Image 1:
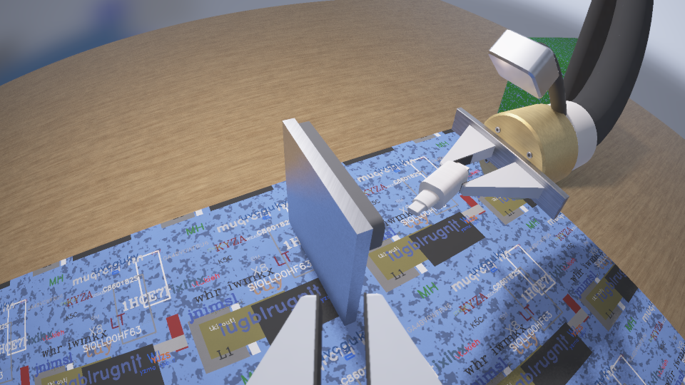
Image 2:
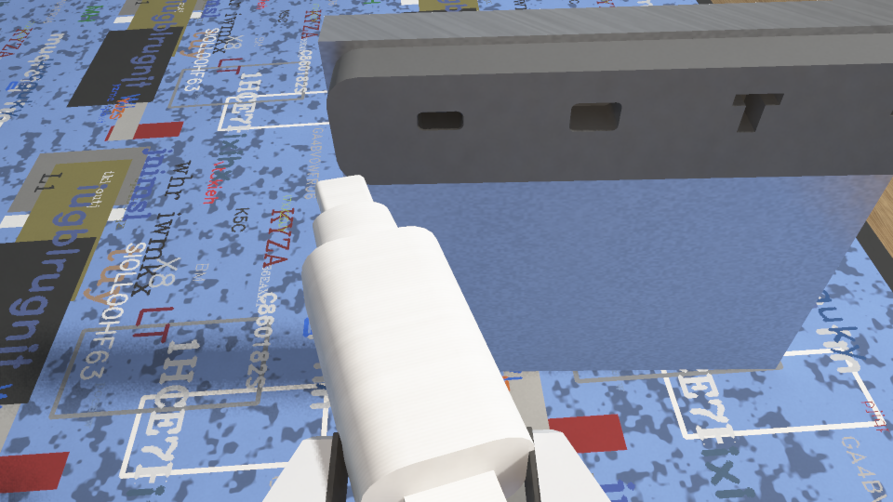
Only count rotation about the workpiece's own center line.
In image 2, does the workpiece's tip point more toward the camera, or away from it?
away
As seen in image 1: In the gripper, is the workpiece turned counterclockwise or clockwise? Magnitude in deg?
counterclockwise, 6 degrees
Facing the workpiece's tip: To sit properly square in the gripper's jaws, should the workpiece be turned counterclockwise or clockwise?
clockwise
